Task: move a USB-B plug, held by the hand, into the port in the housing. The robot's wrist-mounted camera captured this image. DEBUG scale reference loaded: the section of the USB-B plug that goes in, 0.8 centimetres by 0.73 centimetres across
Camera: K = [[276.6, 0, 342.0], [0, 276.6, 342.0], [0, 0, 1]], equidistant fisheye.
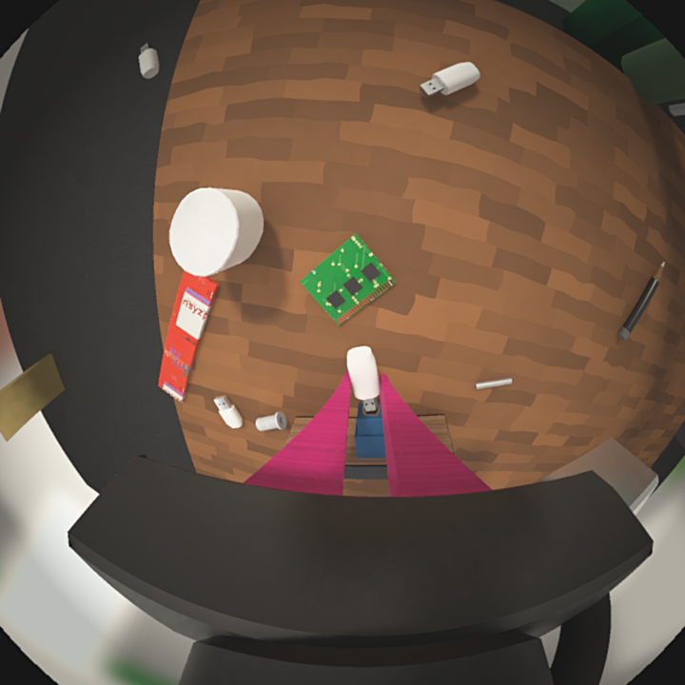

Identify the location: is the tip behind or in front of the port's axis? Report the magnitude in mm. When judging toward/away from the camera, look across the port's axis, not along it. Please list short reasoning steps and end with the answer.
Tip at [370, 406], port at [371, 410]
Gap along the axis ≈ 6.6 mm
Pushed straight in, it lands at [371, 415]
Its miss has a component of 4.8 px toward the viewer
Scale that way ≈ 1.05 px/mm
Offset = 4.8 / 1.05 = 4.6 mm
=> In front, 4.6 mm
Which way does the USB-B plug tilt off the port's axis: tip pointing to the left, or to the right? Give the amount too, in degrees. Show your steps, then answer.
Tip at [370, 406]
30 mm back along its center line: [362, 366]
If it were straight, that would be at [367, 362]
The difference has a component of 6.0 px to the left
At about 1.89 px/mm, that's 6.0 / 1.89 = 3.2 mm
Its tail end leans asin(3.2 / 30) = 6° that way, so its tip points to the right
=> Right, 6°
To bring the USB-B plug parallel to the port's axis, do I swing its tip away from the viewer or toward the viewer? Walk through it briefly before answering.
If it were straight, the USB-B plug would be seen about 51° from end-on
It's seen about 46° from end-on
Its tail end leans 51 - 46 = 5° toward the viewer, so its tip points away from the viewer
=> Toward
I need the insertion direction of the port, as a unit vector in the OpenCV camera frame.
[0.10, 0.90, 0.43]
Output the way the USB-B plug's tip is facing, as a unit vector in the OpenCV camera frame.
[0.21, 0.84, 0.49]
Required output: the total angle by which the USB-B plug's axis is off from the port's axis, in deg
8°
